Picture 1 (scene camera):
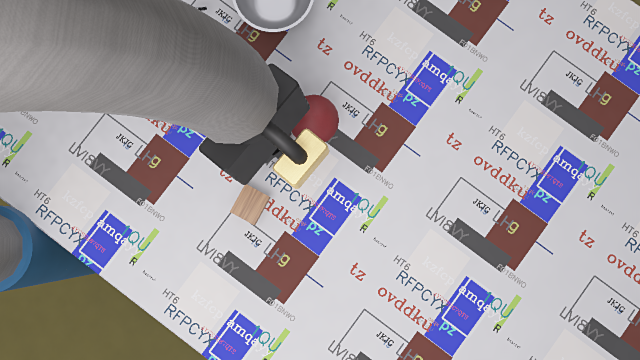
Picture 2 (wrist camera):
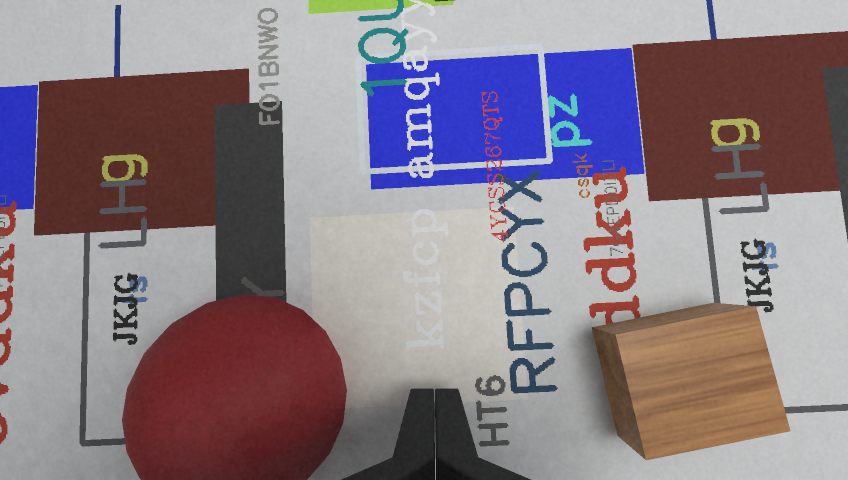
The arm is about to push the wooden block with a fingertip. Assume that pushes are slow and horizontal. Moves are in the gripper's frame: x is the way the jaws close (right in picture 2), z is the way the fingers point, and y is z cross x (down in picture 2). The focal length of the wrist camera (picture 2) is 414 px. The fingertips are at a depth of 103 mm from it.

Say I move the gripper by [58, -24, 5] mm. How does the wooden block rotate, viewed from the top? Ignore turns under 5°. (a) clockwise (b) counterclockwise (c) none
a

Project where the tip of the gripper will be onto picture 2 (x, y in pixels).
[664, 321]

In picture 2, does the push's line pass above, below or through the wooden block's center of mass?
Above it

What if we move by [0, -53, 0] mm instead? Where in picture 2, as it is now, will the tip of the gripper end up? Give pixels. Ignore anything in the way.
[432, 212]
